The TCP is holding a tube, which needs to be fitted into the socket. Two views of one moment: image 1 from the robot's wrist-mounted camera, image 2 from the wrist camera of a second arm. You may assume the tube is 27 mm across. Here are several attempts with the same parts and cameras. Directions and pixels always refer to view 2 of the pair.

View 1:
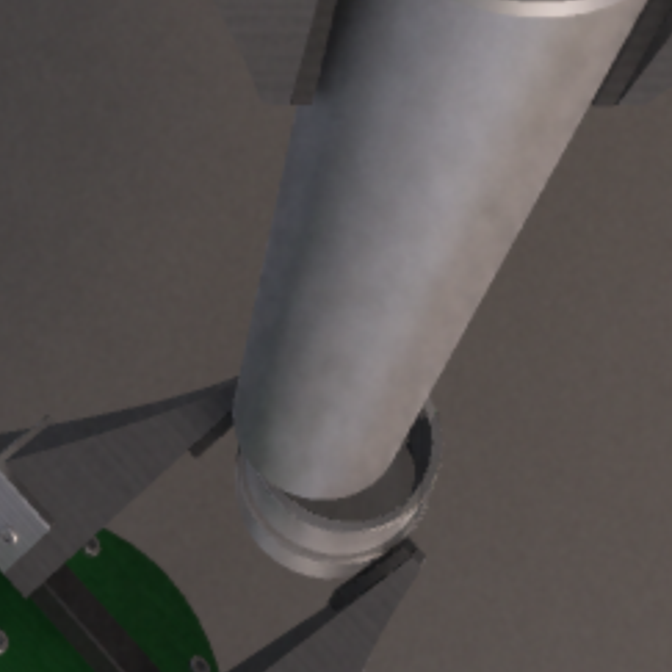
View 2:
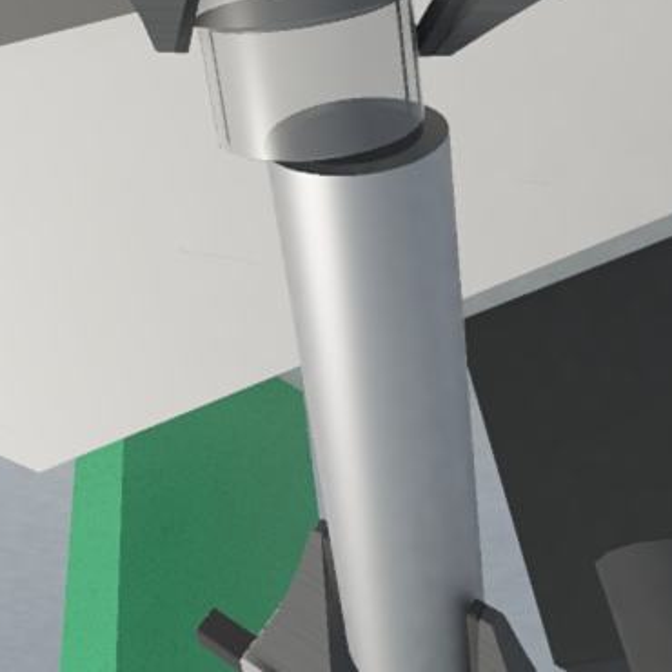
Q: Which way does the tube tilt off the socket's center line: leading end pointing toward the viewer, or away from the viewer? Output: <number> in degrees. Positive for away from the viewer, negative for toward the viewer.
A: -7
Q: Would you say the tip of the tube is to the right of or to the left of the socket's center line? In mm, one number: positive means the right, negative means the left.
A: 5
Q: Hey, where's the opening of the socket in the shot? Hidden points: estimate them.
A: [316, 125]

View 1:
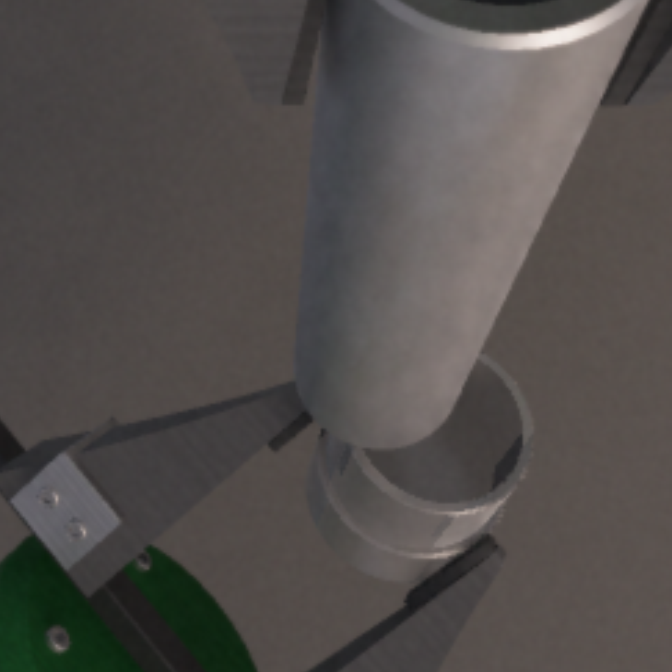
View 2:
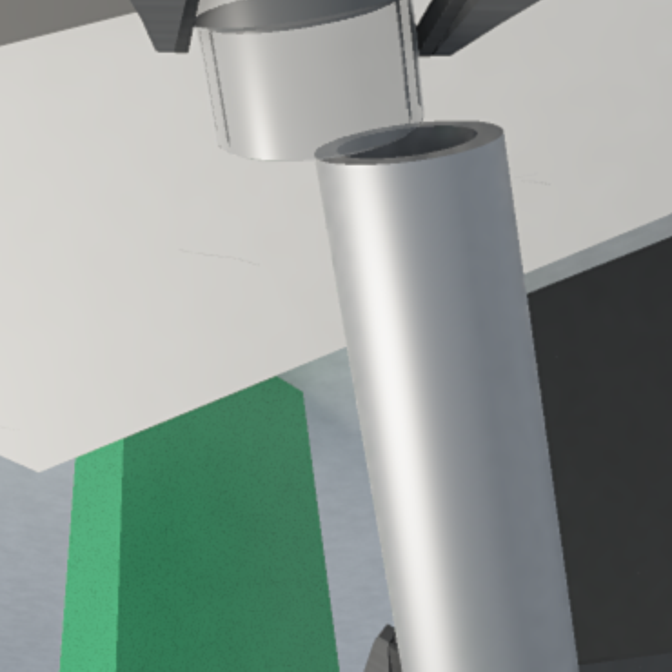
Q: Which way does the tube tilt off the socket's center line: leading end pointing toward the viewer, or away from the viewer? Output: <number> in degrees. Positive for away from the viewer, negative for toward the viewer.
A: 7
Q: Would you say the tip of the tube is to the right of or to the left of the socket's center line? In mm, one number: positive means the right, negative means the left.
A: 13
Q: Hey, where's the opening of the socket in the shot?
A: [316, 125]
